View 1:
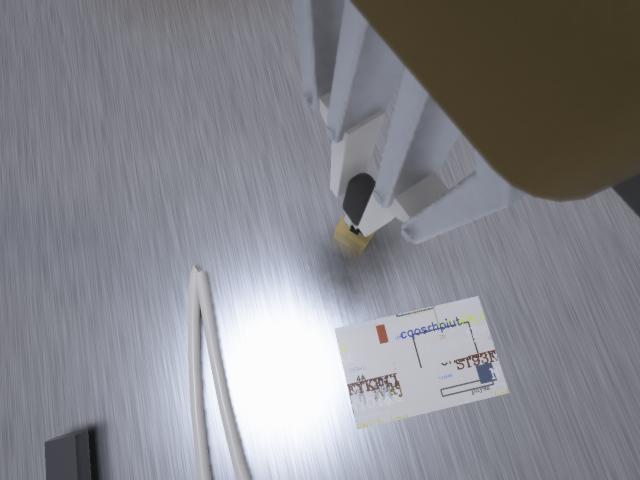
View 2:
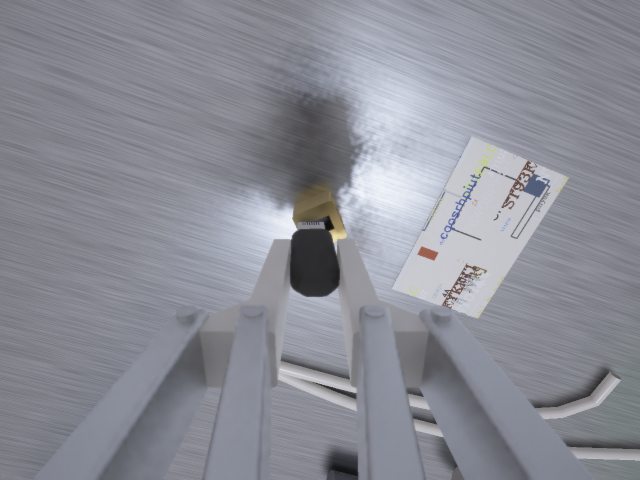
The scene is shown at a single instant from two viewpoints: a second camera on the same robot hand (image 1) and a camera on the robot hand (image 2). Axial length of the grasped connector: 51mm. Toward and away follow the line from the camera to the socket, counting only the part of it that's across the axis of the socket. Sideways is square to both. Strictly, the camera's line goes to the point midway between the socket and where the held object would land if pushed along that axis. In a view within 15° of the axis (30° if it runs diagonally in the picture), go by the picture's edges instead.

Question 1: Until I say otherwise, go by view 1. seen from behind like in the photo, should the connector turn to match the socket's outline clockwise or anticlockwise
anticlockwise

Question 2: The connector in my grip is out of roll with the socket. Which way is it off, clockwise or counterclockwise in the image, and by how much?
Clockwise, by 24°.

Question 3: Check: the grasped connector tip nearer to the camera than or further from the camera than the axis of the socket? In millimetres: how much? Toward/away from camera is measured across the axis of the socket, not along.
Further, 2.2 mm

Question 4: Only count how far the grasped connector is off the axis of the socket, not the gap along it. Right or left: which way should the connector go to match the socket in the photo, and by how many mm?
Right, 3.5 mm

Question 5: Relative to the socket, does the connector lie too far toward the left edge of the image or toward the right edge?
It lies too far toward the left edge.

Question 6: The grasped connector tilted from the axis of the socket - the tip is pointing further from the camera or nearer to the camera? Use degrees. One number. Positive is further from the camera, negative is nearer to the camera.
2

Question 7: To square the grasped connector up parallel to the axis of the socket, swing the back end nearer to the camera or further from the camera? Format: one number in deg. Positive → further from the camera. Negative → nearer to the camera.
2

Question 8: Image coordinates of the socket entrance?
(358, 224)

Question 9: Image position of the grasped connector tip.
(354, 217)

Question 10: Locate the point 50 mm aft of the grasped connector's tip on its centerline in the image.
(367, 187)

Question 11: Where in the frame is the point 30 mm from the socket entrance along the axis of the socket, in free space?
(366, 207)

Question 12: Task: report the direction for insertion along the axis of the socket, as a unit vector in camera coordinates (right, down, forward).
[0.00, 0.23, 0.97]

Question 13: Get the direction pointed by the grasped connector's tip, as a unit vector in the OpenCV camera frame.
[0.00, 0.19, 0.98]

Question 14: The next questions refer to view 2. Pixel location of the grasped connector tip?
(310, 228)

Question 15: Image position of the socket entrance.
(319, 227)

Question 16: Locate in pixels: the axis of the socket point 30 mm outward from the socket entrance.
(321, 253)

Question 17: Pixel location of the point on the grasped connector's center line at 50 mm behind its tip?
(315, 284)

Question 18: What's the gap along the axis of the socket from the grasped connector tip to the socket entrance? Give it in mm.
2.0 mm

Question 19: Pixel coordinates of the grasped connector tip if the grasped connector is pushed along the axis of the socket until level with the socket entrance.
(310, 227)

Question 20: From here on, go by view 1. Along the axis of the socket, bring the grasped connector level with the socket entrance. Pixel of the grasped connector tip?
(354, 218)

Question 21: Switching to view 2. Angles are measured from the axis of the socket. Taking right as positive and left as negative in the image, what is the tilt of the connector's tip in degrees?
-2°

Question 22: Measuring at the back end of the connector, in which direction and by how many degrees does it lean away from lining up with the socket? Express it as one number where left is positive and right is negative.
-2°
